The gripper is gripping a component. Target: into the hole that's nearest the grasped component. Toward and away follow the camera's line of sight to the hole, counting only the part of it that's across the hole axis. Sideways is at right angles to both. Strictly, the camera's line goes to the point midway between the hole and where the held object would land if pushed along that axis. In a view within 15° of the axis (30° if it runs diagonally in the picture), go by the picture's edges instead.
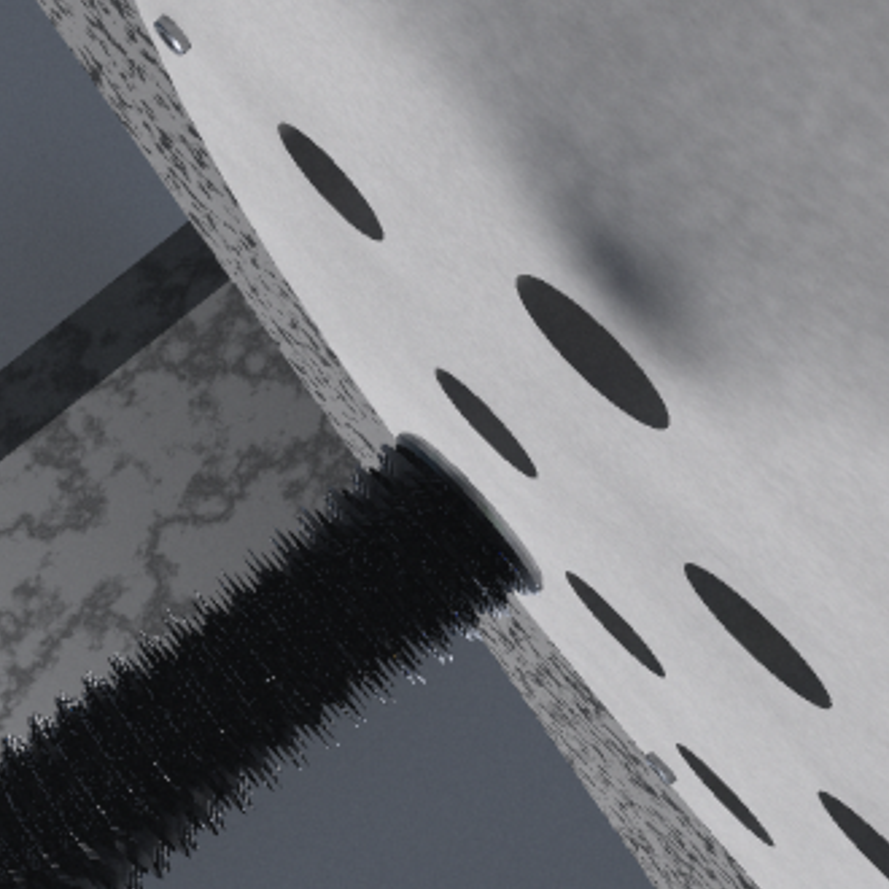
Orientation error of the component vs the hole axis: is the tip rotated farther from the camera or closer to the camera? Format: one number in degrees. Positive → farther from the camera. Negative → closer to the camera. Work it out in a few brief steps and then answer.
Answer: Tip at [474, 505]
30 mm back along its center line: [76, 809]
If it were straight, that would be at [79, 812]
The difference has a component of 0.3 px closer to the camera
At about 2.53 px/mm, that's 0.3 / 2.53 = 0.1 mm
Its back end leans asin(0.1 / 30) = 0° that way
Final answer: 0
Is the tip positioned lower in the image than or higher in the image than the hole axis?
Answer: Lower
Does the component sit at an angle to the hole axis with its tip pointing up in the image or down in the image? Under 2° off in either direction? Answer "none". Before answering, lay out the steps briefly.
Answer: Tip at [474, 505]
30 mm back along its center line: [76, 809]
If it were straight, that would be at [79, 812]
The difference has a component of 3.9 px up in the image
At about 18.03 px/mm, that's 3.9 / 18.03 = 0.2 mm
Its back end leans asin(0.2 / 30) = 0° that way
Final answer: none
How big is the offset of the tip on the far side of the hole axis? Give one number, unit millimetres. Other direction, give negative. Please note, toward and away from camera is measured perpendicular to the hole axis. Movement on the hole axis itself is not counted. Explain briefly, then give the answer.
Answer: Tip at [474, 505], hole at [589, 351]
Gap along the axis ≈ 13.4 mm
Pushed straight in, it lands at [653, 366]
Its miss has a component of 34.7 px closer to the camera
Scale that way ≈ 4.32 px/mm
Offset = 34.7 / 4.32 = 8.0 mm
Final answer: -8.0
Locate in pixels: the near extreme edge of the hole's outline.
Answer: [609, 333]
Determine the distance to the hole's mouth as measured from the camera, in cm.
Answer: 11.3 cm
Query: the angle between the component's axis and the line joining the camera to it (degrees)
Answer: 82°
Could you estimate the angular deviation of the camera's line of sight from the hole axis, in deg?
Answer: 76°
